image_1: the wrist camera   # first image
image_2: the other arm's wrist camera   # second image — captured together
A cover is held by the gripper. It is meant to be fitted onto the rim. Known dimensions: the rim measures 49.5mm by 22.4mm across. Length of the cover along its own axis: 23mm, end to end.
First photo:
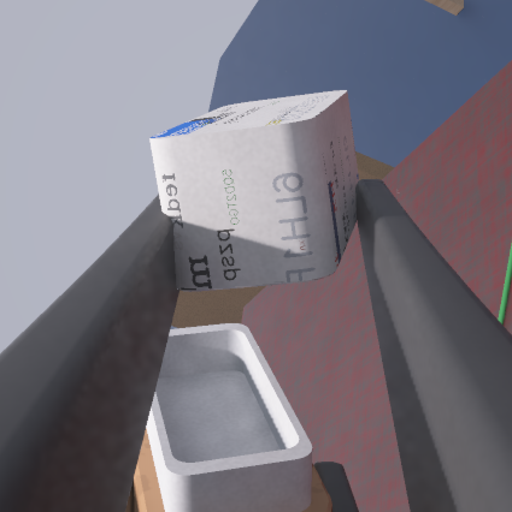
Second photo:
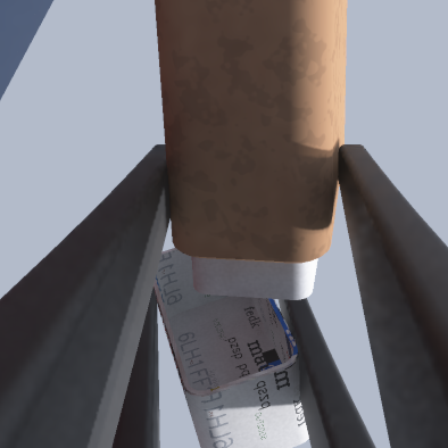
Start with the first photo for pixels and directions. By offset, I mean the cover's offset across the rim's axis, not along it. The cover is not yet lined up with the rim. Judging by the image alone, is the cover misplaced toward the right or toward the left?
Toward the right

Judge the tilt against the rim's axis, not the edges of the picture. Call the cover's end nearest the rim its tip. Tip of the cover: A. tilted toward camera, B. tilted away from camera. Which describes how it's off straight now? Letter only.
A

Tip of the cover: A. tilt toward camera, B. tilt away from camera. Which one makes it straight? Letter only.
B

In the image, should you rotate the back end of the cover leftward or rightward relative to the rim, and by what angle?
Rightward, 8°

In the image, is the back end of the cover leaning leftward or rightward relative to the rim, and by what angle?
Leftward, 8°

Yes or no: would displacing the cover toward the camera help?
Yes

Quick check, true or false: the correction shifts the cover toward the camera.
True
